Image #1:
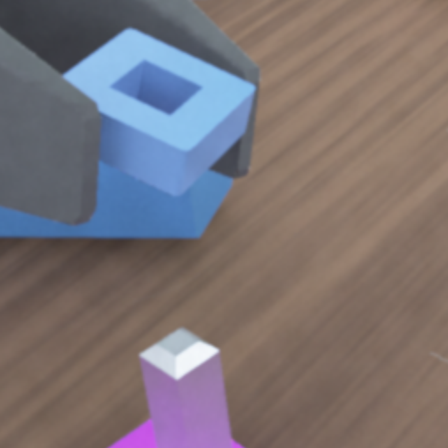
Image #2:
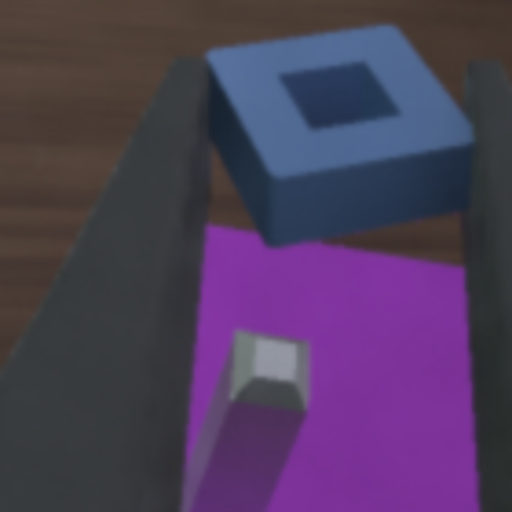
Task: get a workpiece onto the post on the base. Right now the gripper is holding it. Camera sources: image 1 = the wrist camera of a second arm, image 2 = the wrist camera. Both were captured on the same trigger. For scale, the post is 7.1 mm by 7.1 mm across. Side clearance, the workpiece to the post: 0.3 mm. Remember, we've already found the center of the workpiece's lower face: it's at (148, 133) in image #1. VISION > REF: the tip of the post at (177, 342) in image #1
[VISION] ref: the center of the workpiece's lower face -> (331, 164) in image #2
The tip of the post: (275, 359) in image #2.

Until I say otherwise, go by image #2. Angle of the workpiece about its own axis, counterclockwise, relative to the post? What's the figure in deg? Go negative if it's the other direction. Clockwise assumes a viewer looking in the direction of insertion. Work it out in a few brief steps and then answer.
Across its leading end, its midline runs from (230, 182) to (427, 147)
Matched to the post, that would run from (225, 159) to (436, 169)
So it's rolled about 20° counterclockwise
Final answer: +20

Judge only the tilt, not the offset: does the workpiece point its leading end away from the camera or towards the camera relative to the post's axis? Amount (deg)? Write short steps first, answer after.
Leading end at (331, 164)
10 mm back along its center line: (342, 56)
If it were straight, that would be at (363, 79)
The difference has a component of 16.4 px away from the camera
At about 9.31 px/mm, that's 16.4 / 9.31 = 1.8 mm
Its top leans asin(1.8 / 10) = 10° that way, so its leading end points towards the camera
Final answer: Towards, 10°

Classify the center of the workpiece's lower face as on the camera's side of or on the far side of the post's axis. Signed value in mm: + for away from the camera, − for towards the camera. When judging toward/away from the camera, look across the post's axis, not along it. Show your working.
Image #2: leading end at (331, 164), post at (275, 359)
Image #1: leading end at (148, 133), post at (177, 342)
Let g be the gap along the axis, d the offset away from image #2's camera, and s the offset to the right in image #2
s ≈ -1.5 mm
In image #2 it looks 14.8 mm out along the axis: 0.58 g + 0.82 d + 0.01 s = 14.8
In image #1 it looks 24.4 mm out along the axis: 0.76 g - 0.61 d - 0.21 s = 24.4
Solving: g = 29.5 mm, d = -2.8 mm
Final answer: -2.8

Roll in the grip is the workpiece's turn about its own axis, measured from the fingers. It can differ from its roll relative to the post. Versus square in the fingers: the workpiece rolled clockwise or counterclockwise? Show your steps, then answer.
Across its leading end, its midline runs from (230, 182) to (427, 147)
Square in the fingers, that would run from (225, 156) to (436, 172)
So it's rolled about 22° counterclockwise
Final answer: Counterclockwise
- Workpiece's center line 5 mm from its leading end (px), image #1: (154, 98)
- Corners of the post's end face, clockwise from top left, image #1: (156, 344), (179, 329), (199, 341), (176, 356)
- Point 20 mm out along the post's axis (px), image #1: (157, 215)
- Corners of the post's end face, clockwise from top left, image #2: (256, 337), (296, 344), (294, 381), (253, 375)
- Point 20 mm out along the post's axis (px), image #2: (328, 221)
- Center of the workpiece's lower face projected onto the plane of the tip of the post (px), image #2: (251, 377)
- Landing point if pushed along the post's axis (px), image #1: (179, 327)
